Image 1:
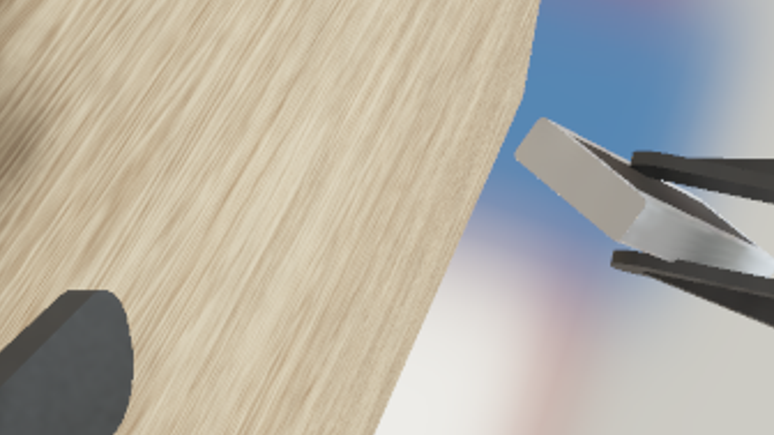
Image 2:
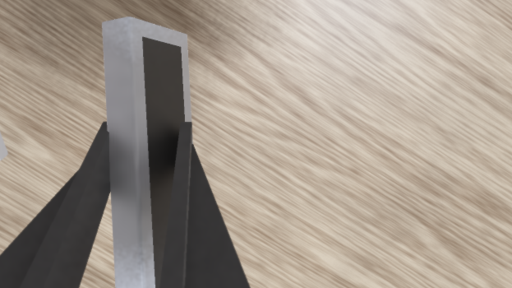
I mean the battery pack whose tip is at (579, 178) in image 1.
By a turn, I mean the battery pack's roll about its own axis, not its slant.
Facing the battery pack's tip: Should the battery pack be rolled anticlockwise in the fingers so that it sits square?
yes
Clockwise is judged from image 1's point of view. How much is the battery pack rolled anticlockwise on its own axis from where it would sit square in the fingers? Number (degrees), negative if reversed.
-29
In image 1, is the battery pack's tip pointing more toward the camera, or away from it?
toward
